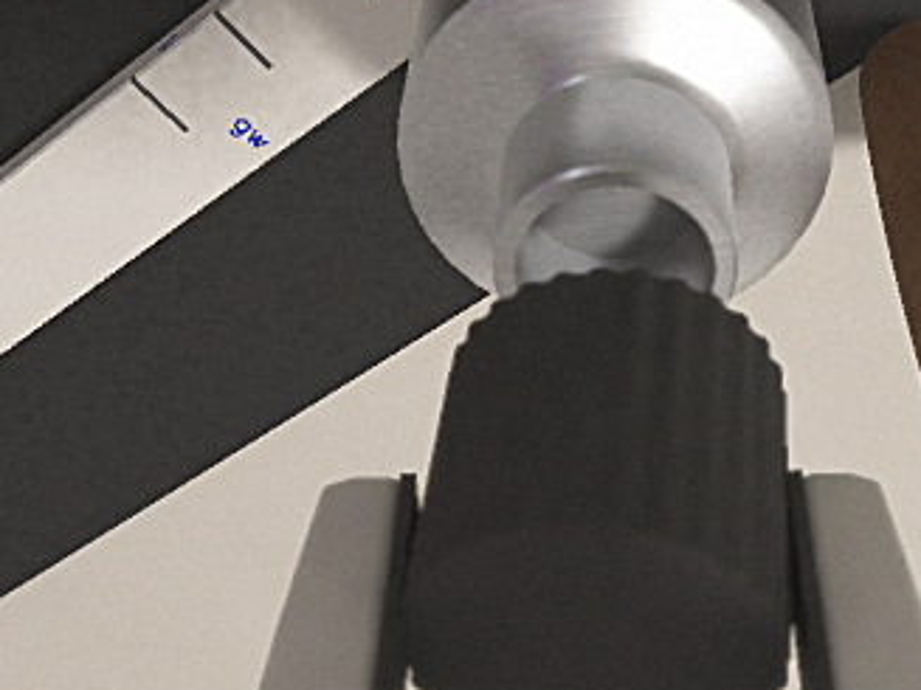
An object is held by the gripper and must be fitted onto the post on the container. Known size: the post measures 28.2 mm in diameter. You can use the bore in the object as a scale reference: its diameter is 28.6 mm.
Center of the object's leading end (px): [616, 400]
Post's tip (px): [615, 271]
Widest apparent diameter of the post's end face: 236 px
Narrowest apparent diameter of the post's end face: 191 px
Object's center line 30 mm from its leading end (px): [593, 644]
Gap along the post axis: 30.5 mm
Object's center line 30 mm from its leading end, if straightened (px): [616, 634]
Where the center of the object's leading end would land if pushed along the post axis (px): [616, 222]
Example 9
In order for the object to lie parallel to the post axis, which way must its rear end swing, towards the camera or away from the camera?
Towards
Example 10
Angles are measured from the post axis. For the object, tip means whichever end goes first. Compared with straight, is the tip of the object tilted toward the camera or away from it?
The tip is tilted 3° toward the camera.
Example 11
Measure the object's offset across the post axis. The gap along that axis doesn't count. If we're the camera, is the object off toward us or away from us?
toward us
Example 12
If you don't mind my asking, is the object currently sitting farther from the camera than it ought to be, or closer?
closer
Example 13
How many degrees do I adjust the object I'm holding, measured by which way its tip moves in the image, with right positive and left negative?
-4°
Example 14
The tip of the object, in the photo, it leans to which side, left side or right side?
right
